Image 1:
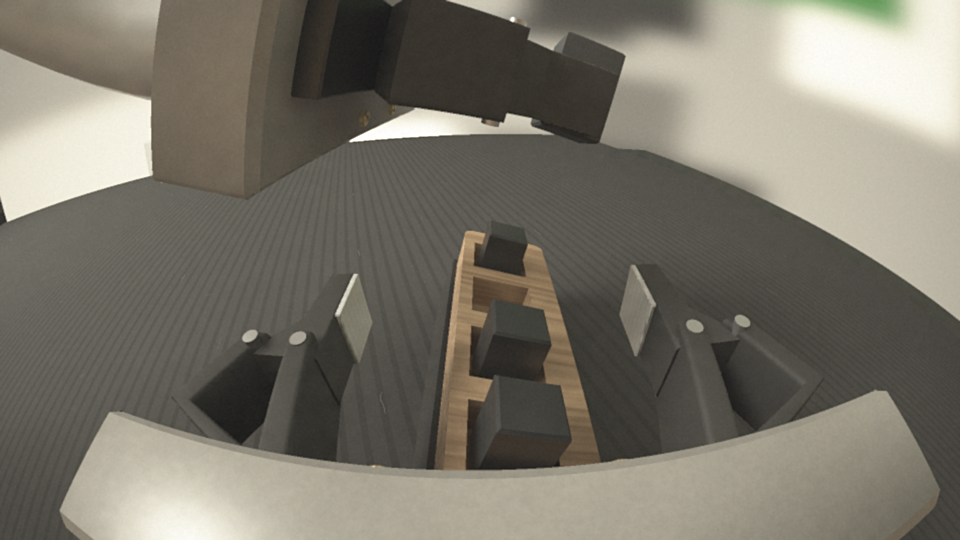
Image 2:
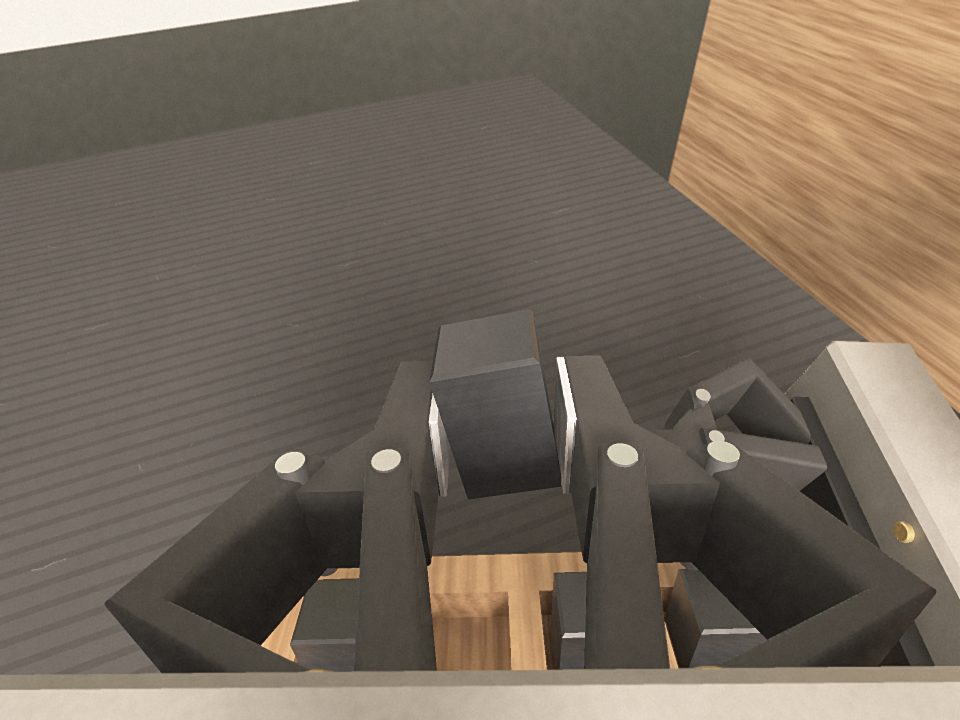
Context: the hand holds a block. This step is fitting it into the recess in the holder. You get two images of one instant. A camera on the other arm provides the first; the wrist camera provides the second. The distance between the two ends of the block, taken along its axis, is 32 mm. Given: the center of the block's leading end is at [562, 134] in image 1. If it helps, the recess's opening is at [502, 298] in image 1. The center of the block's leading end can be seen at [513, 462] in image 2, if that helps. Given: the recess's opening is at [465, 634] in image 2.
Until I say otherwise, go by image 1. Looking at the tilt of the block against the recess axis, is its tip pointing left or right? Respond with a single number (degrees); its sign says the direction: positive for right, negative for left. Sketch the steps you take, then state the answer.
Tip at [562, 134]
30 mm back along its center line: [587, 53]
If it were straight, that would be at [588, 49]
The difference has a component of 0.5 px right
At about 3.08 px/mm, that's 0.5 / 3.08 = 0.2 mm
Its tail end leans asin(0.2 / 30) = 0° that way
Answer: 0
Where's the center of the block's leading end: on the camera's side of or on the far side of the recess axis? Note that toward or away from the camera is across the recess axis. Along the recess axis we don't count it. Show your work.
Image 1: tip at [562, 134], recess at [502, 298]
Image 2: tip at [513, 462], recess at [465, 634]
Let g be the gap along the axis, d the offset away from image 1's camera, and s the offset to the right in image 1
s ≈ 2.0 mm
In image 1 it looks 56.7 mm out along the axis: 0.85 g + 0.52 d = 56.7
In image 2 it looks 15.3 mm across the axis (right is positive): -0.93 d + 0.37 s = 15.3
Solving: g = 76.3 mm, d = -15.7 mm
Answer: camera's side
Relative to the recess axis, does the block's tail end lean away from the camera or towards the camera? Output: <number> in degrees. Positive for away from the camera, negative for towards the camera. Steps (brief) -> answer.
If it were straight, the block would be seen about 85° from end-on
It's seen about 95° from end-on
Its tail end leans 95 - 85 = 10° away from the camera, so its tip points towards the camera
Answer: 10
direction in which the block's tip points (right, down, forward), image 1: [-0.28, 0.90, 0.32]
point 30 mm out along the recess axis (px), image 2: [458, 578]
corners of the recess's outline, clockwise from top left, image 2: [424, 593], [508, 591], [512, 681], [416, 684]
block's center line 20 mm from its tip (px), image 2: [496, 390]
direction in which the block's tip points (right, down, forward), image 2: [0.21, 0.82, 0.52]
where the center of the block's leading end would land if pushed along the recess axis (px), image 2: [516, 638]
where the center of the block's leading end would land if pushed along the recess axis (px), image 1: [500, 318]
